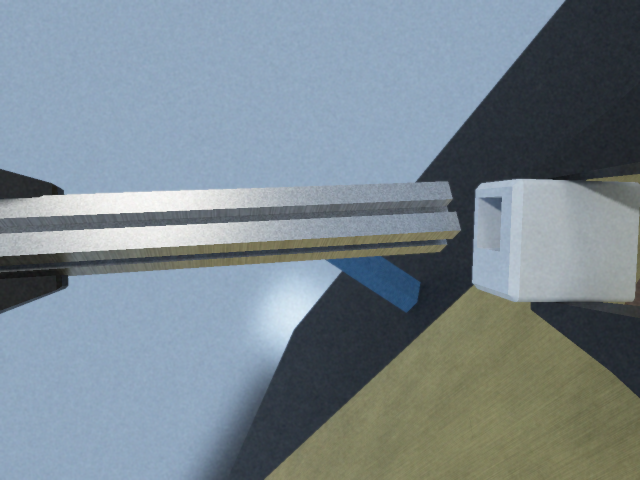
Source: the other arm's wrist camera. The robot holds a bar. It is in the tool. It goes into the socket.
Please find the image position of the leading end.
[443, 217]
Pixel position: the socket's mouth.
[488, 223]
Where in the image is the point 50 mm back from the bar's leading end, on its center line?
[268, 226]
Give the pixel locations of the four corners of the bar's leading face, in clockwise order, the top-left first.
[448, 181], [461, 230], [439, 251], [428, 206]
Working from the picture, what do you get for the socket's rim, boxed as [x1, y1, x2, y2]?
[476, 196, 501, 251]
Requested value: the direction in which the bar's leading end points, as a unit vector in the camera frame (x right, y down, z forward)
[0.98, -0.06, 0.21]
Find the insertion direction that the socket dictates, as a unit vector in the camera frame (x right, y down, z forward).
[0.99, 0.01, 0.13]
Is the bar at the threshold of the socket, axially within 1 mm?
no
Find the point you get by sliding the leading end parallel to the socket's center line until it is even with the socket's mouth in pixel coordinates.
[497, 218]
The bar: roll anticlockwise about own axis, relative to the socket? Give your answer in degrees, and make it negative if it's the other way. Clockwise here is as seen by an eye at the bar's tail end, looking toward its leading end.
+27
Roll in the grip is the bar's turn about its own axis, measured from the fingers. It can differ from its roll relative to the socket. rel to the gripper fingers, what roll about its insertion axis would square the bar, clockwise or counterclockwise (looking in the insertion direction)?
clockwise
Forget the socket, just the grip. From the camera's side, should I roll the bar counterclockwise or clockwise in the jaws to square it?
clockwise
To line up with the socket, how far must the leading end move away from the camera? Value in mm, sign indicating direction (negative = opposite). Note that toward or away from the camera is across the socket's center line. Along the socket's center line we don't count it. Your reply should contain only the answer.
+5.3
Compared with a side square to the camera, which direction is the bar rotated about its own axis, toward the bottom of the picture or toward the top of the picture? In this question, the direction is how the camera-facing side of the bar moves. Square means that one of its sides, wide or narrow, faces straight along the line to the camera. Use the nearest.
up
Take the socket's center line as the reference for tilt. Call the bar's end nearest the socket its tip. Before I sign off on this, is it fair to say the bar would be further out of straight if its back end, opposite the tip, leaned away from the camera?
No
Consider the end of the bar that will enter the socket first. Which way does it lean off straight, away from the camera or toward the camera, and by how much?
Away from the camera, 5°
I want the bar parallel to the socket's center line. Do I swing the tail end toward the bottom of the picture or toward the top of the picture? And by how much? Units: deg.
up, 4 deg
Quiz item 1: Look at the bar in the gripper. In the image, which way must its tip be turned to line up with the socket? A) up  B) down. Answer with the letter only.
B
